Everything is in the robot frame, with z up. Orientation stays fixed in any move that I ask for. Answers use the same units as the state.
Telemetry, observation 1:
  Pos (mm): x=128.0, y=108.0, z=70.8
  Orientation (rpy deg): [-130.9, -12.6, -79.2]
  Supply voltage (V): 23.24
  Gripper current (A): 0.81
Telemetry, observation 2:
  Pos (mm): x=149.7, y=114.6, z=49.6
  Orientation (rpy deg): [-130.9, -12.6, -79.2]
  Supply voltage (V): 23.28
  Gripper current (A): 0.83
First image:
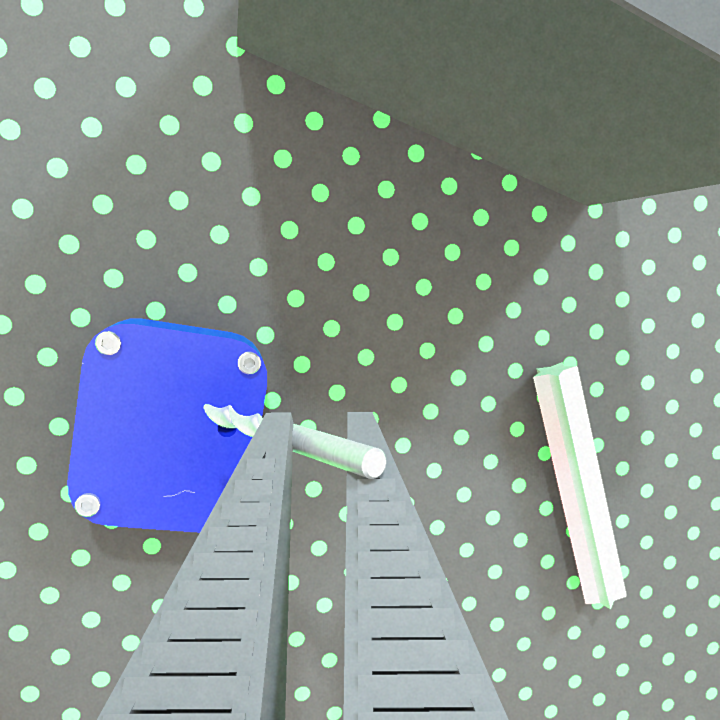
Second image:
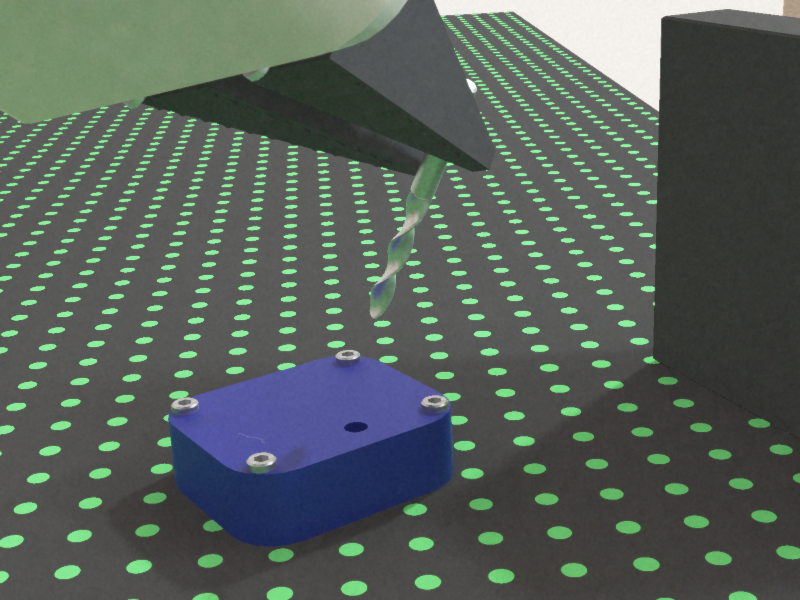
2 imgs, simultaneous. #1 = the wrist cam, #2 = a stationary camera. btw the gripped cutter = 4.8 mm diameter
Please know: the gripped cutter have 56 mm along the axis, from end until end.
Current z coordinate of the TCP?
49.6

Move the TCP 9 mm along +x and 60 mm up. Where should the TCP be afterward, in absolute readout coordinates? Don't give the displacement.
x=158.7, y=114.6, z=109.6

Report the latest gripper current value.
0.83 A
